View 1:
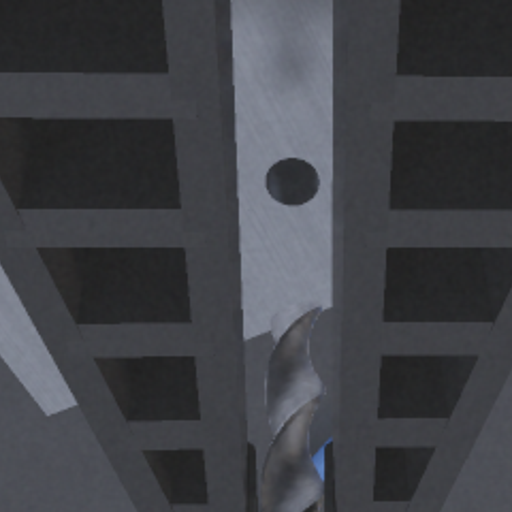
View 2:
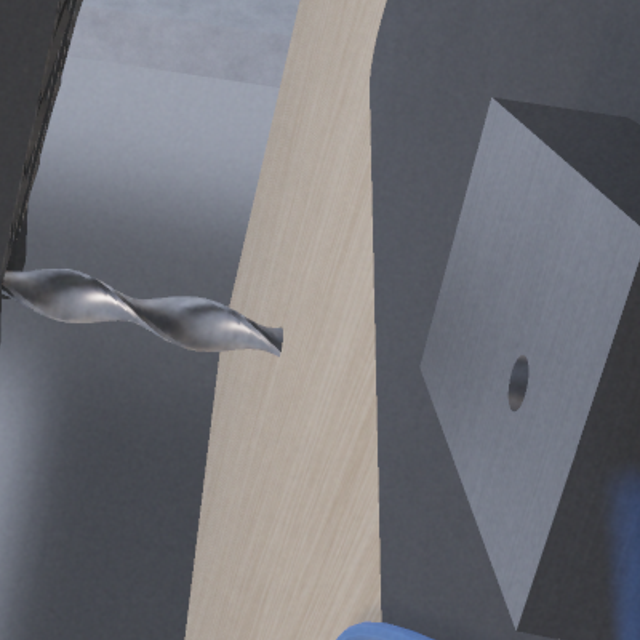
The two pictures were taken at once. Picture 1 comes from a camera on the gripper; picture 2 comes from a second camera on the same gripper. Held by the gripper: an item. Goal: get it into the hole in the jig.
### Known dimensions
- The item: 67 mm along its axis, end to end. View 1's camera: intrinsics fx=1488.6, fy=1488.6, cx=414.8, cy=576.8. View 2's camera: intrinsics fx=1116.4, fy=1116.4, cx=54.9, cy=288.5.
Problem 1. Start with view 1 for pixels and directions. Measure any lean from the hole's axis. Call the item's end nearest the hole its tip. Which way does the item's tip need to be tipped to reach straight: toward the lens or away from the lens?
Toward the lens, by 2°.
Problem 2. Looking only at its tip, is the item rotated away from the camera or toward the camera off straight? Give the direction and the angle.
Away from the camera, 2°
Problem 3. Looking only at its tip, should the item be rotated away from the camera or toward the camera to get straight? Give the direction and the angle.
Toward the camera, 2°
